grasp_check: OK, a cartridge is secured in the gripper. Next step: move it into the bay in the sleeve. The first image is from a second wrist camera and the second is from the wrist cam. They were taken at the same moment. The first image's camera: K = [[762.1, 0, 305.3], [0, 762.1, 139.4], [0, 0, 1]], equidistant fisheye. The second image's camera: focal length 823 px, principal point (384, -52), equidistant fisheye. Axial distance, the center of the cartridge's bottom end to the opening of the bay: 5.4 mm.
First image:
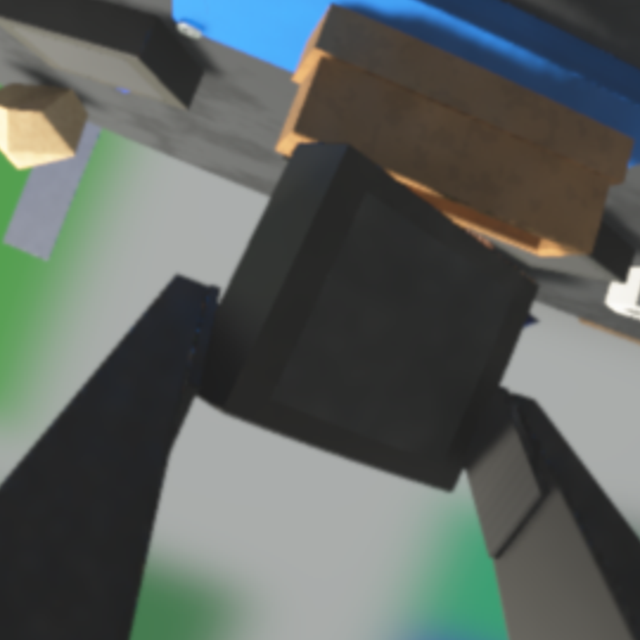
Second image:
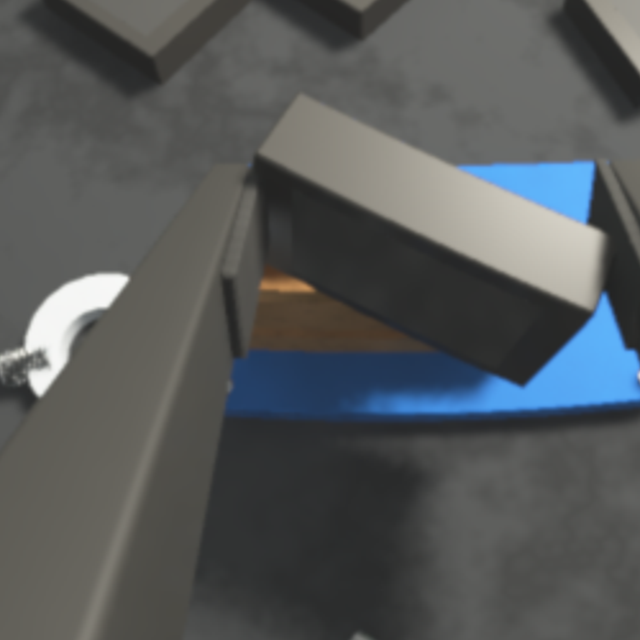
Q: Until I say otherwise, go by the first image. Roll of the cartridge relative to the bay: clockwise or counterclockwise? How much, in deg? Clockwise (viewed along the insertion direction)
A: 27° clockwise
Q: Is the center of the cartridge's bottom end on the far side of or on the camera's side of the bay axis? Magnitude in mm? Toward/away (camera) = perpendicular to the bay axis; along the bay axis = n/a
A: 12.3 mm to the camera's side
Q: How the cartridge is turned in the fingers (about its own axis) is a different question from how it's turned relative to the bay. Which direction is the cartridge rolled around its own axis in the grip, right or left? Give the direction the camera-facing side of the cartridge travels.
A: right
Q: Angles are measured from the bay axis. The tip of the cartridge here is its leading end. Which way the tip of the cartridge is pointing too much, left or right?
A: It points too much to the right.
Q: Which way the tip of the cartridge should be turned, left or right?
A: It should be turned to the left.
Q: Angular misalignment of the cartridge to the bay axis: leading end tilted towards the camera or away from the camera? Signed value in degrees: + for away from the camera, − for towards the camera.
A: 4
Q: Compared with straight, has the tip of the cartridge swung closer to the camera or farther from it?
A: farther
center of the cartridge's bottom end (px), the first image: (431, 219)
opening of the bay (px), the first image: (432, 202)
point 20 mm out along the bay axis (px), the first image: (400, 295)
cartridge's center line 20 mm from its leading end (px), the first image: (388, 317)
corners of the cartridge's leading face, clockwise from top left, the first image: (302, 141), (349, 143), (537, 282), (489, 273)
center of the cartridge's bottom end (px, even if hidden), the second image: (405, 299)
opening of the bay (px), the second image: (390, 258)
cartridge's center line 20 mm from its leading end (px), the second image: (417, 263)
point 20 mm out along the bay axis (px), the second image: (391, 215)
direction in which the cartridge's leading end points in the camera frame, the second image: [-0.09, 0.69, 0.71]
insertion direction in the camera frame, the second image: [0.00, 0.73, 0.68]
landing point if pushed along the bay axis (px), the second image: (404, 309)
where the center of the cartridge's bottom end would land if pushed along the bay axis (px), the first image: (440, 192)
